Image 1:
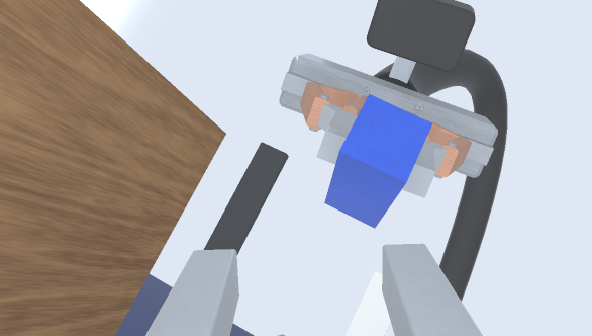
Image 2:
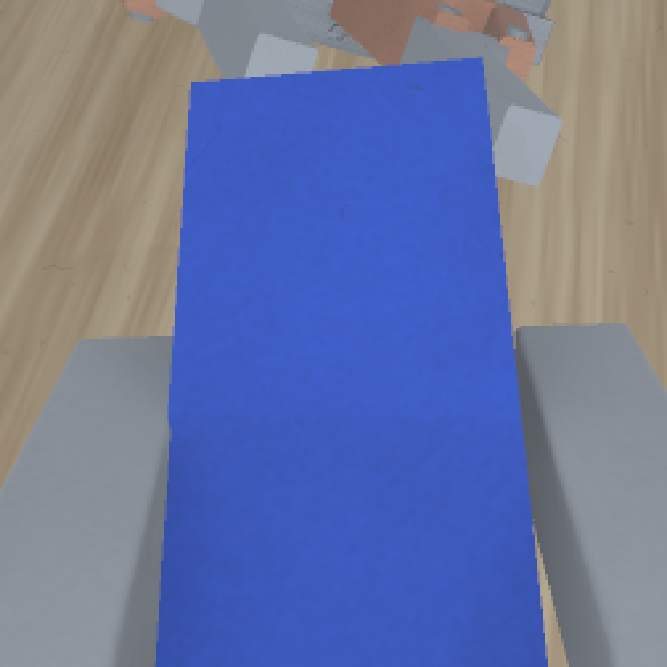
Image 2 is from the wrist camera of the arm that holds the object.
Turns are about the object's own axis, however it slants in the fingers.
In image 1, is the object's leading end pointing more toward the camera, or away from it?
Toward
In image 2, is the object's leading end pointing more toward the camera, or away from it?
Away
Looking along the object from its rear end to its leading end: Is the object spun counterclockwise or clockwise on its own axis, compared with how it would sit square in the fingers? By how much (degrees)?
Counterclockwise, 6 deg
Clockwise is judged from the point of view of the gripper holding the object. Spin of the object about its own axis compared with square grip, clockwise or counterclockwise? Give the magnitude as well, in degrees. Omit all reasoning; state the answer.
Counterclockwise, 6 deg
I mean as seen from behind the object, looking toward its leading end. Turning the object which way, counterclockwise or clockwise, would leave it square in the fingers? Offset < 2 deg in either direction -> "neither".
Clockwise
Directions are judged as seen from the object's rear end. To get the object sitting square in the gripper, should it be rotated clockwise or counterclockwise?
Clockwise
